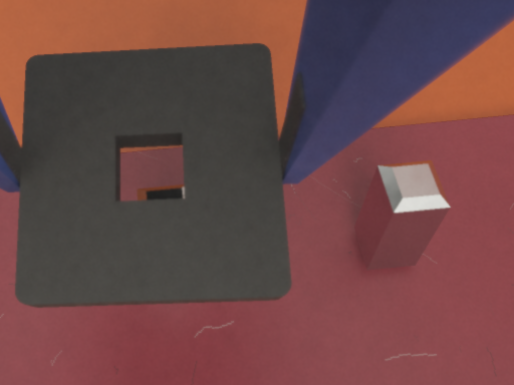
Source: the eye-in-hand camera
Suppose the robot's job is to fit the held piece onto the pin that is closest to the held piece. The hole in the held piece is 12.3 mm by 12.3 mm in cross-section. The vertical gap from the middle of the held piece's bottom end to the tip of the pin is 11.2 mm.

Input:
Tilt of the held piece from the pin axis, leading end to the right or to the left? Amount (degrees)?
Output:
Right, 2°

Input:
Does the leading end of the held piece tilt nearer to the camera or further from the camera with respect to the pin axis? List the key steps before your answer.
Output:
Leading end at (152, 177)
10 mm back along its center line: (148, 162)
If it were straight, that would be at (148, 147)
The difference has a component of 13.8 px nearer to the camera
At about 4.62 px/mm, that's 13.8 / 4.62 = 3.0 mm
Its top leans asin(3.0 / 10) = 17° that way, so its leading end points further from the camera
So: Further

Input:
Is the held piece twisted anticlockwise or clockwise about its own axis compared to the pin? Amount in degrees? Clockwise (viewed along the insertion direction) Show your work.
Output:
Across its leading end, its midline runs from (31, 182) to (276, 172)
Matched to the pin, that would run from (31, 191) to (275, 163)
So it's rolled about 4° clockwise
So: Clockwise, 4°
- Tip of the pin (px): (165, 205)
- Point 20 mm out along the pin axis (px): (160, 149)
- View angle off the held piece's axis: 16°
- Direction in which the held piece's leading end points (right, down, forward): [0.07, 0.33, 0.94]
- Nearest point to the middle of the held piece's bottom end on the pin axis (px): (162, 175)
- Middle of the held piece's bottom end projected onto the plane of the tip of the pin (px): (156, 206)
